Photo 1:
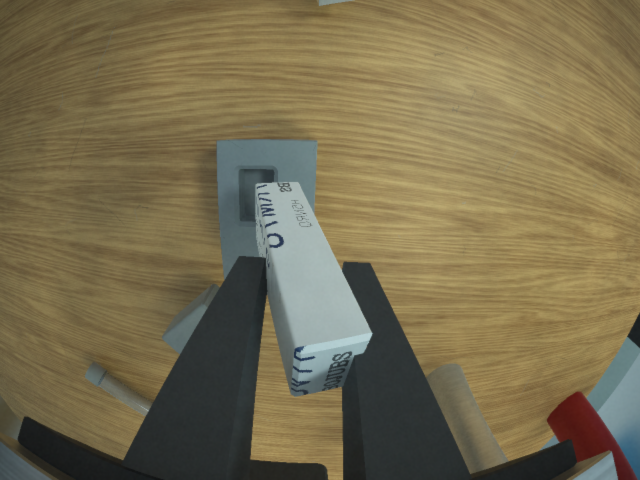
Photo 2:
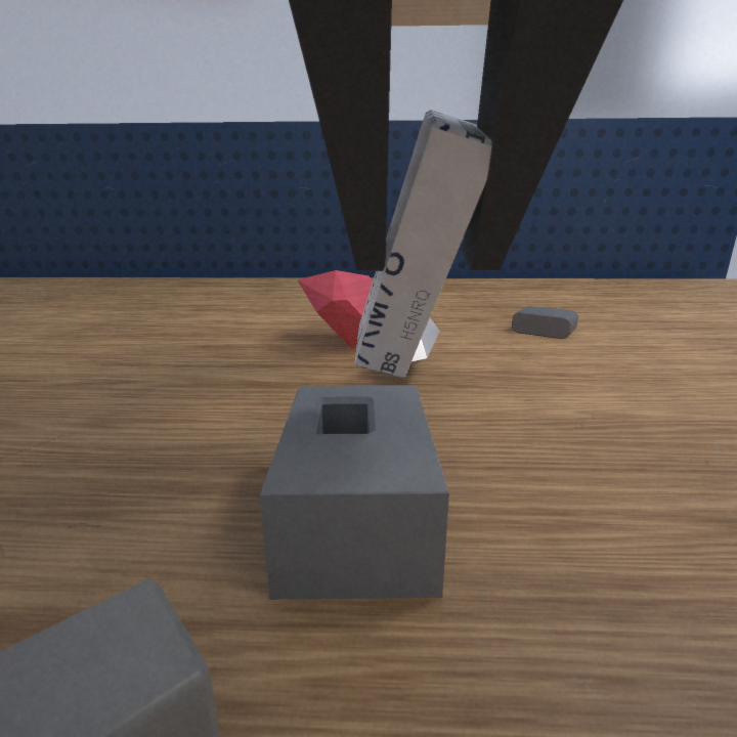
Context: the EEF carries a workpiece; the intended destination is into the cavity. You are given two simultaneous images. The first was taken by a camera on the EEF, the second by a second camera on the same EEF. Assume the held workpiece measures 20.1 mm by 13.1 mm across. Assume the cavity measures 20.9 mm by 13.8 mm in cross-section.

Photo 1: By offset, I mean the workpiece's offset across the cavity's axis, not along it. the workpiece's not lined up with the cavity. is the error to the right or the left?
to the right
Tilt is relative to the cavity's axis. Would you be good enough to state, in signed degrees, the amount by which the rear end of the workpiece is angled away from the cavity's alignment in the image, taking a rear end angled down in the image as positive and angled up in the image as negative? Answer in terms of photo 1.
+18°
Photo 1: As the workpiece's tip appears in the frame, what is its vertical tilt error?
Tip tilted up
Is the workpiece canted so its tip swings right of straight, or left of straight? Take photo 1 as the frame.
Left
